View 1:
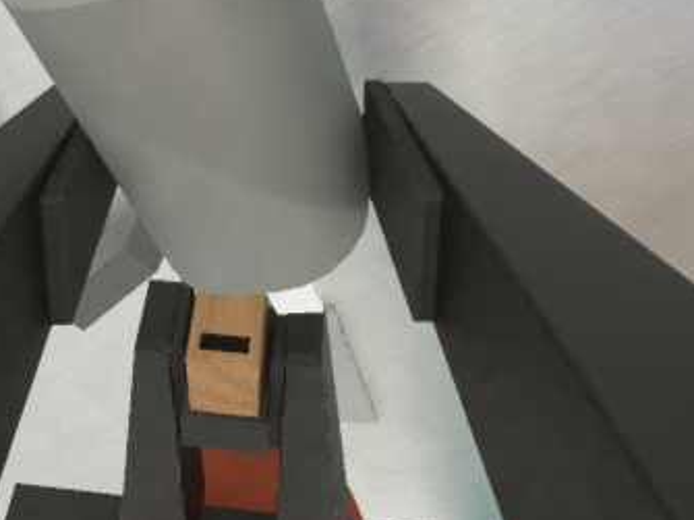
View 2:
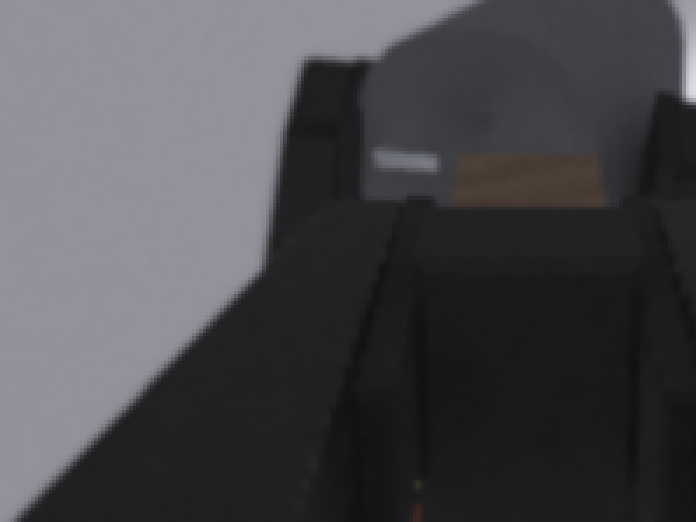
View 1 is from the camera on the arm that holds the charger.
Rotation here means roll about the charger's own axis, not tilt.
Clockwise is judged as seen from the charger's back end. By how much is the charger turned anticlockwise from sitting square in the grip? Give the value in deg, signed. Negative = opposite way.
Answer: -9

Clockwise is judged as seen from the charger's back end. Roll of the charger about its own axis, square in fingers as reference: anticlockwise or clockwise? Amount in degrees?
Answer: clockwise, 9 degrees
